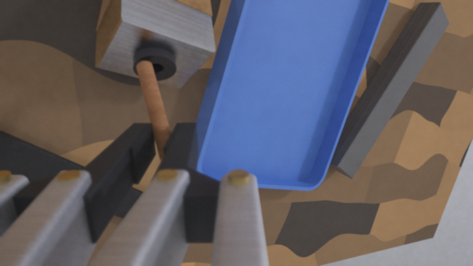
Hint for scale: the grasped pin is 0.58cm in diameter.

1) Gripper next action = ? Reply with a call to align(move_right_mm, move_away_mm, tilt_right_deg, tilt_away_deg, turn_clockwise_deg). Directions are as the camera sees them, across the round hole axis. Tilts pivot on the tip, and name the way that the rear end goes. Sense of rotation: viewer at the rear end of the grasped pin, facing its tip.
align(4.1, 4.8, -11, 0, 0)
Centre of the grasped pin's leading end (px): (143, 64)
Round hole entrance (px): (155, 69)
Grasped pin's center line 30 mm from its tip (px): (162, 135)
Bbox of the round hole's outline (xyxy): [146, 64, 163, 73]
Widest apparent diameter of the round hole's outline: 16 px
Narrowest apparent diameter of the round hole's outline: 9 px
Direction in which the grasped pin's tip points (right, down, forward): [-0.32, -0.88, 0.36]
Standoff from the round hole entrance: 1 mm
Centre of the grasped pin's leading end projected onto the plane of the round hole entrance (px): (143, 61)
